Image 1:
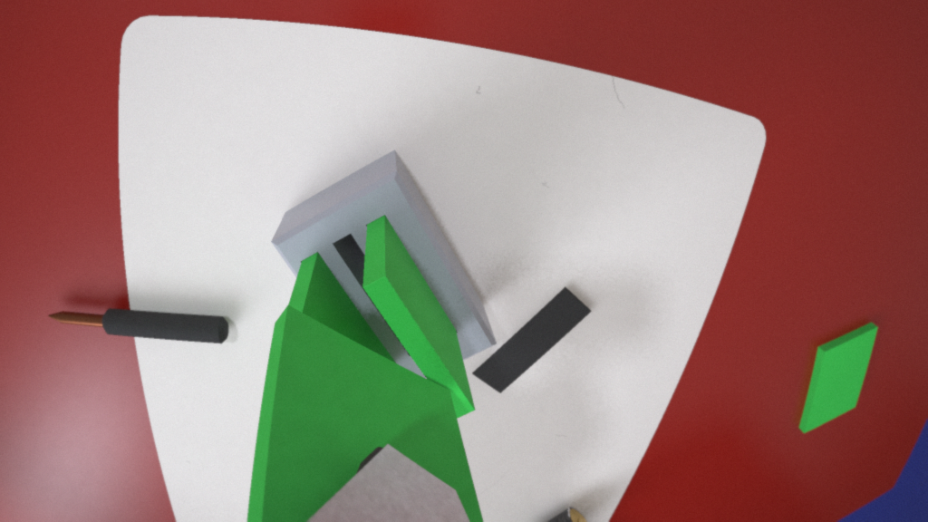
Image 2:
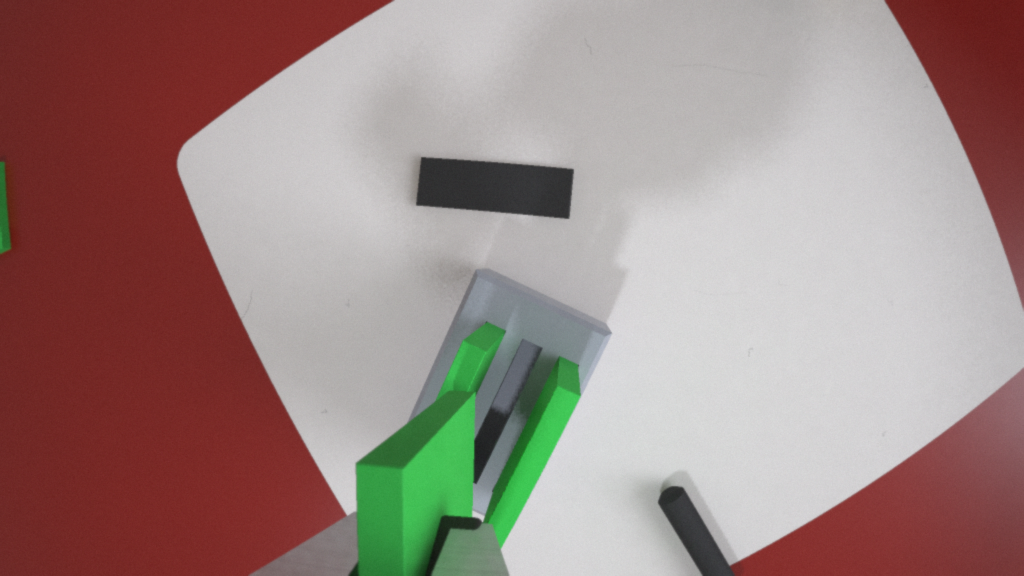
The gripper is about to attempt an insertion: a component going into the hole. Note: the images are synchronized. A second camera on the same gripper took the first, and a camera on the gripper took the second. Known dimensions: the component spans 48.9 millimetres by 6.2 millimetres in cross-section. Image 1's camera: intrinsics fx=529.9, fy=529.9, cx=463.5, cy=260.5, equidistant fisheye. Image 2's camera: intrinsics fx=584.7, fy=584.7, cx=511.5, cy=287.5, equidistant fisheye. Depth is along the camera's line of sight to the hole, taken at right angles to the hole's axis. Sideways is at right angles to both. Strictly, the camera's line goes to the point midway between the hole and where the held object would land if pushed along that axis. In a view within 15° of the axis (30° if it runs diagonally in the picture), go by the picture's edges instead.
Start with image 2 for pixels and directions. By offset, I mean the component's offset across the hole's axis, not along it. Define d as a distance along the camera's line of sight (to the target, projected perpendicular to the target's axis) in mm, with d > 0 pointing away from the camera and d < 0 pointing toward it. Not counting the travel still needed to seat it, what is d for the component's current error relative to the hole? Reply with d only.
8.5

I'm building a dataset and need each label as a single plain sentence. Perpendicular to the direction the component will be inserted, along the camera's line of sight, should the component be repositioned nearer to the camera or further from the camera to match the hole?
It should be repositioned nearer to the camera.

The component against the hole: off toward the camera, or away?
away

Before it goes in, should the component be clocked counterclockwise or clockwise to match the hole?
clockwise

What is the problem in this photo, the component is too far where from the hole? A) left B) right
A

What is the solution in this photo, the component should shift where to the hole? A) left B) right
B

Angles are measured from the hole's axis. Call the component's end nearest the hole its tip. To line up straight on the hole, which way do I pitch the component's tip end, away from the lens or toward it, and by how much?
Toward the lens, 5°
